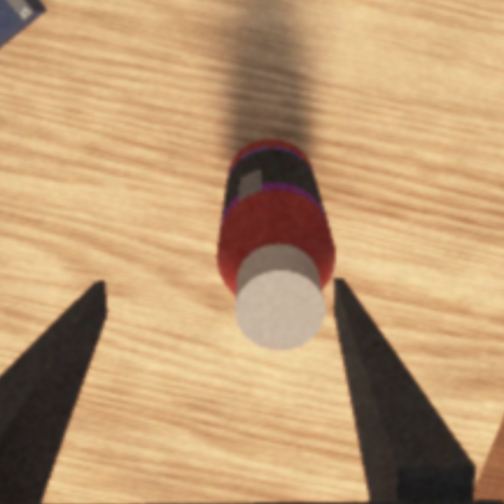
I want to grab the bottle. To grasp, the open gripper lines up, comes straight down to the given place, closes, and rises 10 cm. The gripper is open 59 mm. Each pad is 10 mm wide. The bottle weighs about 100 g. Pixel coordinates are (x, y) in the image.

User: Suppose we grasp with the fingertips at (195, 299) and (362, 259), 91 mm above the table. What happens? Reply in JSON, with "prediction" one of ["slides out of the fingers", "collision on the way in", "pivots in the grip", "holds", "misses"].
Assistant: {"prediction": "holds"}
